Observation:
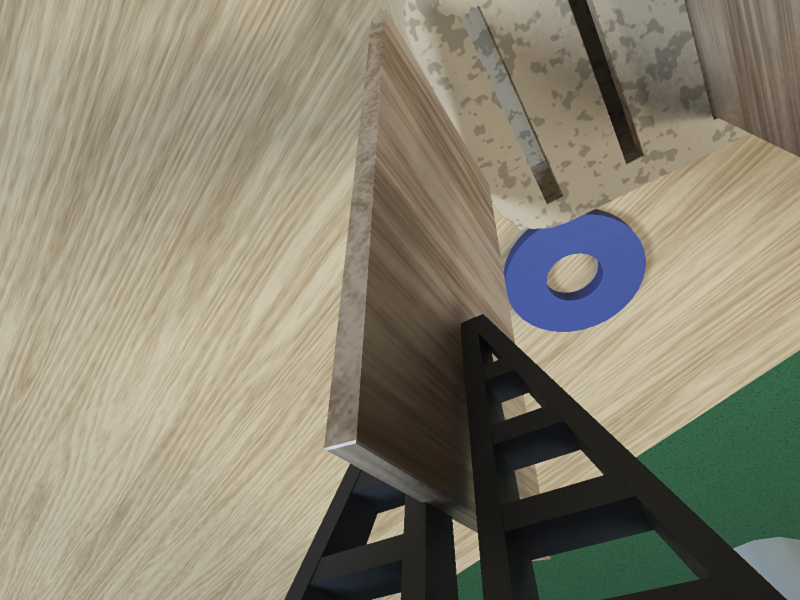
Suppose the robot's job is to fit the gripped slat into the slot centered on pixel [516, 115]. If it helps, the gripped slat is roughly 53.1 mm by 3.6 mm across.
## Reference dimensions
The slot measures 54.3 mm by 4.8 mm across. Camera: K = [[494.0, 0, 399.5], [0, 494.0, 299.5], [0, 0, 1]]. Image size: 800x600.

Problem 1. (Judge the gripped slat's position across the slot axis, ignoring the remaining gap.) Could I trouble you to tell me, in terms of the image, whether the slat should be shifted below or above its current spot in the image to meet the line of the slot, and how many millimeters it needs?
Below, 2.2 mm
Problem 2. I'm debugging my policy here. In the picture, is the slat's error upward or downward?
Upward
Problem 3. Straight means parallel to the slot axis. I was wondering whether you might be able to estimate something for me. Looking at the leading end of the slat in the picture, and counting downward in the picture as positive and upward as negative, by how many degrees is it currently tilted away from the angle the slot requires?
-17°
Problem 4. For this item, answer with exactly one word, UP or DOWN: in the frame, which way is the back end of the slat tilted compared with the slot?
DOWN
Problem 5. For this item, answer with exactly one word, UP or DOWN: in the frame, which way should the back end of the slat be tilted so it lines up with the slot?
UP
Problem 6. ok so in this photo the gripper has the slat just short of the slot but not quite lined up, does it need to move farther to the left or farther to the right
farther to the right
